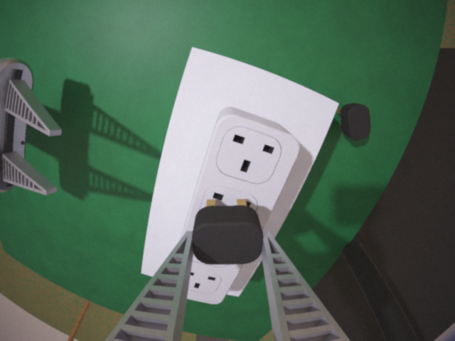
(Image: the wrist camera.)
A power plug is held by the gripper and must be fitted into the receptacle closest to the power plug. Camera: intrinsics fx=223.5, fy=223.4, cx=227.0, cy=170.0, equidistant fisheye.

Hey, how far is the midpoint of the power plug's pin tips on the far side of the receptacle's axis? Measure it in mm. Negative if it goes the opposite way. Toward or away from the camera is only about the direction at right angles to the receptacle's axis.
-1.3
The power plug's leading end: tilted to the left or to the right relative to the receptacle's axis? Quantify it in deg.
1.2° left
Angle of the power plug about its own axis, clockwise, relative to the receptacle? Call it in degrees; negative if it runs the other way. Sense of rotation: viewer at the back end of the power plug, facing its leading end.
-18.5
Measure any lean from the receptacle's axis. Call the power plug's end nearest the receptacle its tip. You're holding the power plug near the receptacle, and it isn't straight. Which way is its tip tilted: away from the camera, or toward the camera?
away
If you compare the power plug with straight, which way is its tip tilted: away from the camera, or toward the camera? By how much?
Away from the camera, 3.4 degrees
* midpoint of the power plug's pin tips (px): (226, 212)
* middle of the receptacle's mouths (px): (227, 210)
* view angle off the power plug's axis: 29.9°
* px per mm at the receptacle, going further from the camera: 1.1
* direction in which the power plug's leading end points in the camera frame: [-0.03, -0.33, 0.94]
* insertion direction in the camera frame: [-0.01, -0.38, 0.92]
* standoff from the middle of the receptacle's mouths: 4.7 mm
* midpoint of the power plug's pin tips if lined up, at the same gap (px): (228, 213)
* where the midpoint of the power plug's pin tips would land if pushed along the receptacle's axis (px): (226, 208)
